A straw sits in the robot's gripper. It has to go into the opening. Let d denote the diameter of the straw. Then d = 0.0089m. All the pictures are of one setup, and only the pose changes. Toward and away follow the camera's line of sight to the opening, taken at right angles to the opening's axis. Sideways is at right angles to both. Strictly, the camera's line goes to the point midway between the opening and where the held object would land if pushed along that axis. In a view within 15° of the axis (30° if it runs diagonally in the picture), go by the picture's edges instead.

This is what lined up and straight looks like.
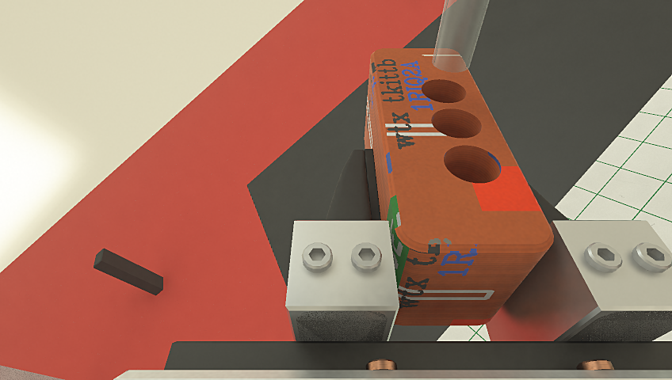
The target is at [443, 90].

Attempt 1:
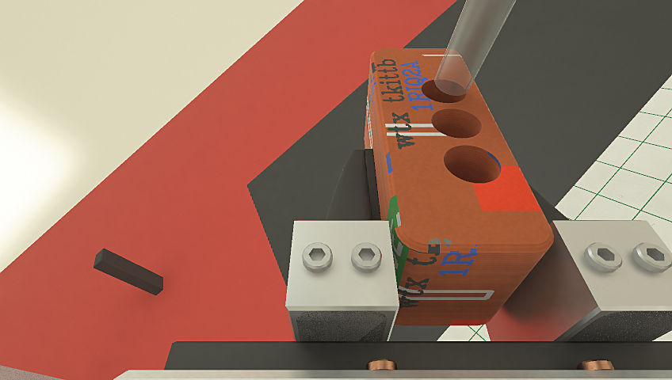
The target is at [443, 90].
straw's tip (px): [451, 83]
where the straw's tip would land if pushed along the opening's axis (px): [449, 92]

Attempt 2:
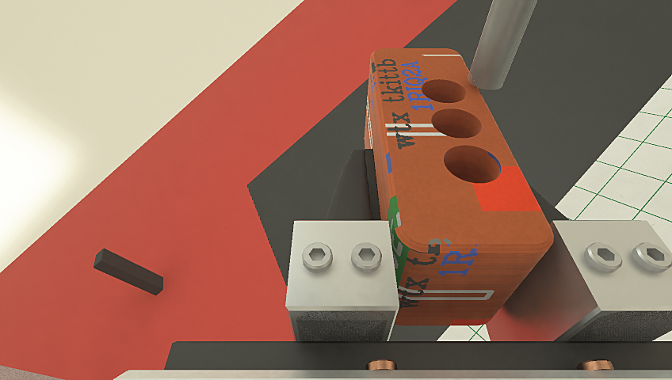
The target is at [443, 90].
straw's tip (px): [484, 81]
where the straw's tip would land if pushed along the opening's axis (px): [483, 85]

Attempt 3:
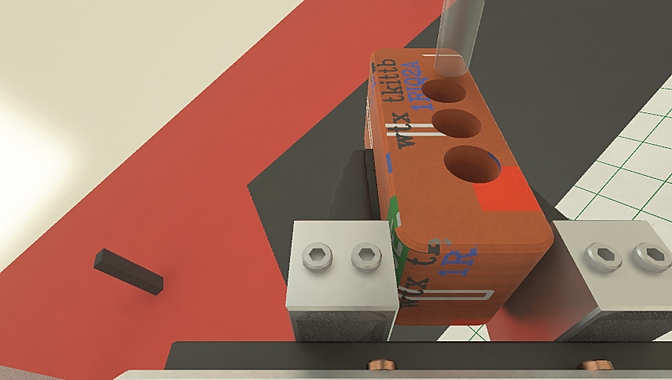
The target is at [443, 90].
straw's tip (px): [451, 66]
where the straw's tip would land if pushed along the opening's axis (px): [448, 77]

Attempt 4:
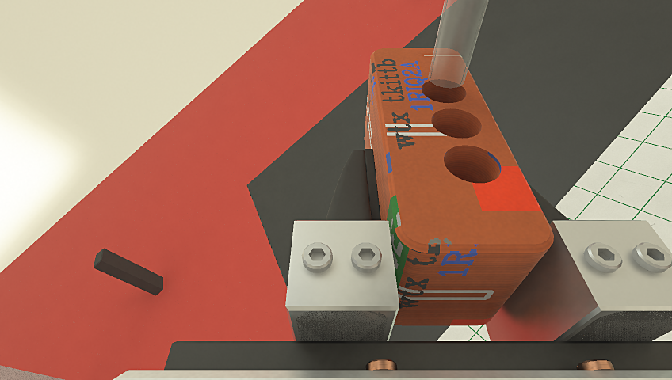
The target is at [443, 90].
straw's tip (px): [446, 78]
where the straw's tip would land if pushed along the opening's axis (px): [443, 90]

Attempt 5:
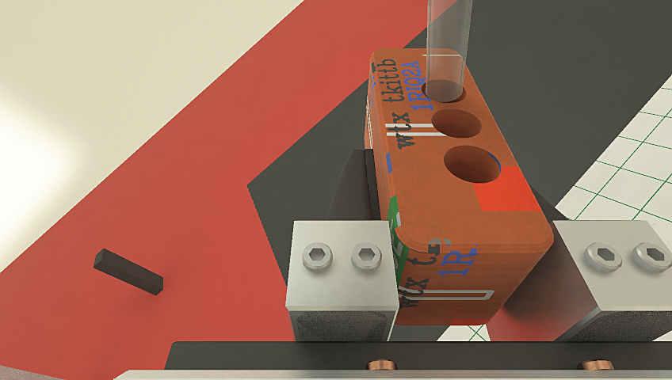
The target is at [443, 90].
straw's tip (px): [443, 91]
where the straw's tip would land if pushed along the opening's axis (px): [442, 94]

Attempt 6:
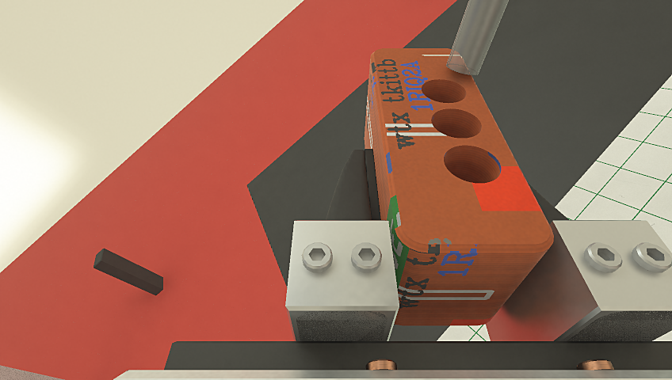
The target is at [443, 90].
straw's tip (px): [462, 69]
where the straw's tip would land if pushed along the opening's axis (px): [460, 73]

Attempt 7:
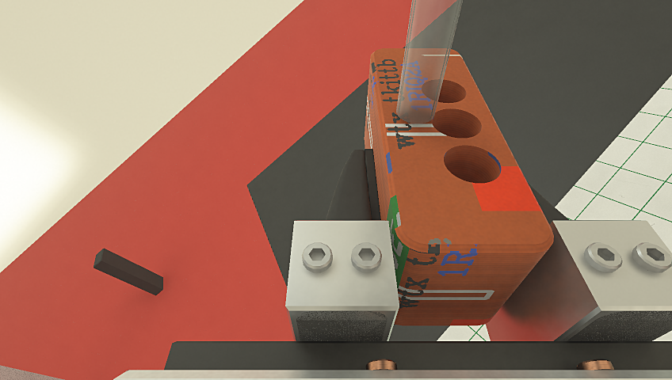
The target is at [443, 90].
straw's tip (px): [415, 112]
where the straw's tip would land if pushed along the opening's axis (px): [414, 115]
